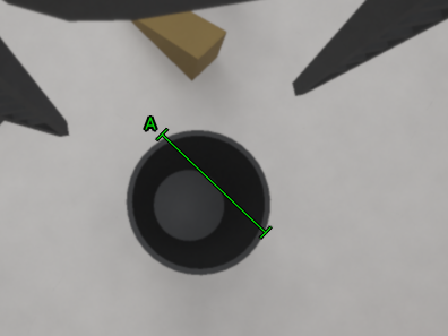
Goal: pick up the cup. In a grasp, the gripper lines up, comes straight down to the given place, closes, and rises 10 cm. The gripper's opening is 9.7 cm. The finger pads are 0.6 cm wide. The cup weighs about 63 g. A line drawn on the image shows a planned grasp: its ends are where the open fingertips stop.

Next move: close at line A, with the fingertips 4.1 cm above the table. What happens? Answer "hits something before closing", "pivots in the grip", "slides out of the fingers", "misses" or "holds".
holds
